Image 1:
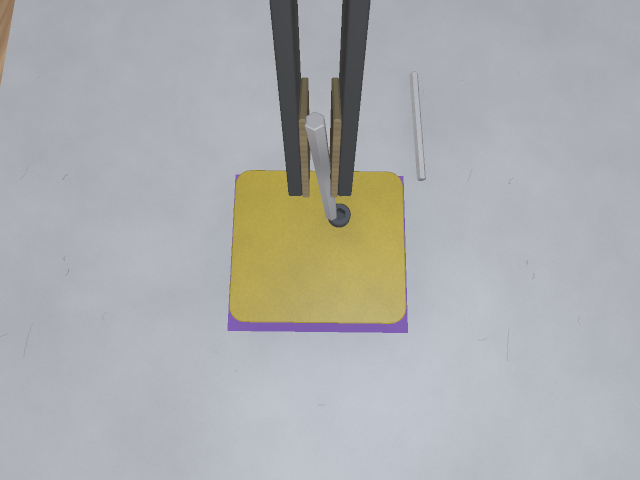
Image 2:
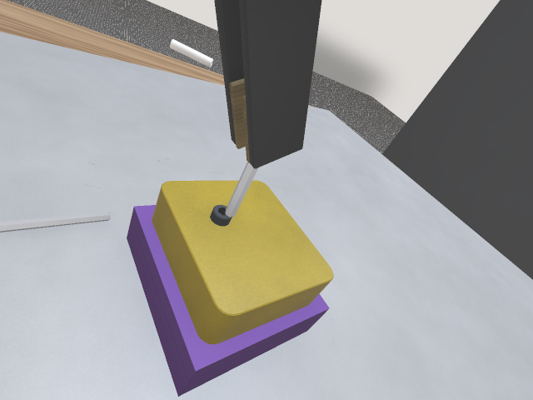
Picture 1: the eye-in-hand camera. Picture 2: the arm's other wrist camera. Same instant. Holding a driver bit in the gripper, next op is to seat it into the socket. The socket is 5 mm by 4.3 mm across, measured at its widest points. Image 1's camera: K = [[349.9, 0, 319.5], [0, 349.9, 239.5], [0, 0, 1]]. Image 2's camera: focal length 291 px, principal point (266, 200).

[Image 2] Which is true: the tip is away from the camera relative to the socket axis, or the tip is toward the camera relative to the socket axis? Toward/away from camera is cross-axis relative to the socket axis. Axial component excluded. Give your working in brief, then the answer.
Image 2: tip at (229, 213), socket at (223, 211)
Image 1: tip at (331, 215), socket at (339, 214)
Let g be the gap along the axis, d the offset away from image 2's camera, and s the offset to the right in image 2
s ≈ 2.7 mm
In image 2 it looks 0.3 mm out along the axis: 0.78 g + 0.62 d - 0.01 s = 0.3
In image 1 it looks -2.8 mm across the axis (right is positive): 0.86 d - 0.51 s = -2.8
Solving: g = 1.7 mm, d = -1.7 mm
Final answer: toward
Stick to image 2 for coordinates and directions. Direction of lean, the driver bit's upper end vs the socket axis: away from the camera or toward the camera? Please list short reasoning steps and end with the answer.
If it were straight, the driver bit would be seen about 52° from end-on
It's seen about 44° from end-on
Its upper end leans 52 - 44 = 8° toward the camera, so its tip points away from the camera
Final answer: toward
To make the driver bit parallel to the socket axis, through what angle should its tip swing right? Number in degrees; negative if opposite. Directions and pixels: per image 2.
-1
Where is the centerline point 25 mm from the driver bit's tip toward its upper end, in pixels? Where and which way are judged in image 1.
(326, 187)
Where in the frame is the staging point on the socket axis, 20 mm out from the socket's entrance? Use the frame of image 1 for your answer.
(342, 199)
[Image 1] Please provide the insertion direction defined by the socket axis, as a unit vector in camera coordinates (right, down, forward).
[0.00, 0.16, 0.99]
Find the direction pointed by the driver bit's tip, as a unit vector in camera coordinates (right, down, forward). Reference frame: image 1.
[0.09, 0.26, 0.96]
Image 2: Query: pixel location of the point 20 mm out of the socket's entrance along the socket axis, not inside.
(241, 172)
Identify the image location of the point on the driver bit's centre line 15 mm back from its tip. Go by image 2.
(242, 187)
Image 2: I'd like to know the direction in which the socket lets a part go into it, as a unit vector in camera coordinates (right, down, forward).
[-0.41, 0.73, 0.54]
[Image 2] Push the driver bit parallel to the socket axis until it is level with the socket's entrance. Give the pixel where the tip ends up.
(228, 216)
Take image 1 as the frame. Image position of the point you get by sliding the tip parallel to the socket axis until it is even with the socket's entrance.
(331, 216)
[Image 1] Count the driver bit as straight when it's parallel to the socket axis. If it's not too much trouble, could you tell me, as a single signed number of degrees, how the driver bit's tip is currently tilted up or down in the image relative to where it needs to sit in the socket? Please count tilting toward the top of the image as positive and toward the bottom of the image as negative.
-6°
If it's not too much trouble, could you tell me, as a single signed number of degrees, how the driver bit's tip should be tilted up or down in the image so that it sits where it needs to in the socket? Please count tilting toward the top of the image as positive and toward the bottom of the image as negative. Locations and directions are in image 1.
+6°
